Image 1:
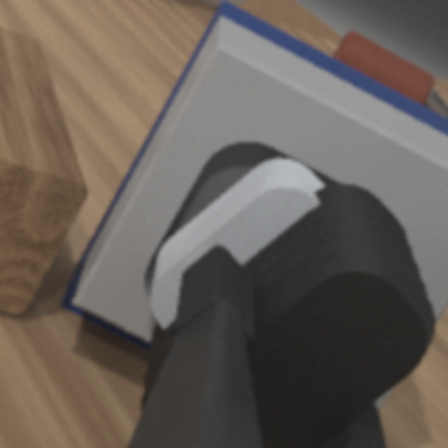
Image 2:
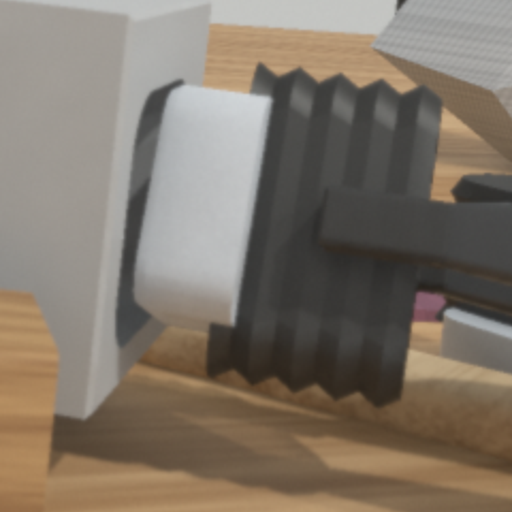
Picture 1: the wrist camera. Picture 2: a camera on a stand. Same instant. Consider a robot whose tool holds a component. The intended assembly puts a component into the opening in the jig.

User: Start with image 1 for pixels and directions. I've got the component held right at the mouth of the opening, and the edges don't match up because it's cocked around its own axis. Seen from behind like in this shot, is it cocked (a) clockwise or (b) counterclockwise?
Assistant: a
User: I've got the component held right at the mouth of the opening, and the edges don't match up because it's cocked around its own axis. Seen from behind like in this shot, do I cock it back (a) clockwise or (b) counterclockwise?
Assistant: b
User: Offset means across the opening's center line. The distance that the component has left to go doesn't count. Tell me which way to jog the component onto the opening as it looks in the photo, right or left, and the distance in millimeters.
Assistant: Left, 0.7 millimeters
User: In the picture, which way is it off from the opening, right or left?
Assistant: right
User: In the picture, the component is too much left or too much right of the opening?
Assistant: Too much right
